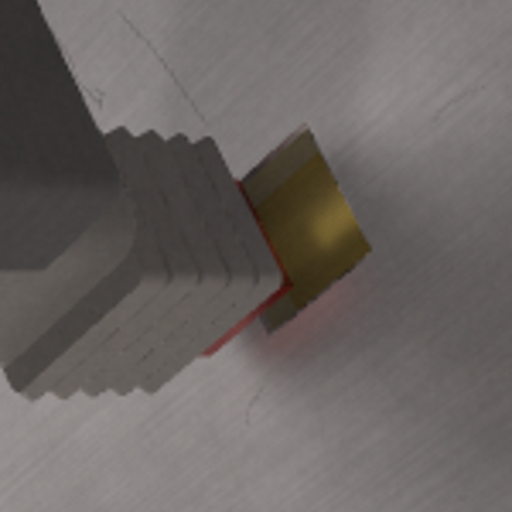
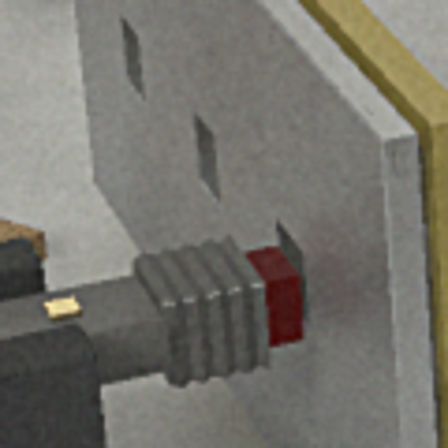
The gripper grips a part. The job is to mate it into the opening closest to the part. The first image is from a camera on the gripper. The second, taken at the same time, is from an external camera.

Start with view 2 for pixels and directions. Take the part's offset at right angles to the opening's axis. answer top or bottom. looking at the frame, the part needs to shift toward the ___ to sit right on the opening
top
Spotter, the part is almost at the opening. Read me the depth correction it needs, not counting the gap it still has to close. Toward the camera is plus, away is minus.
-5.0 mm
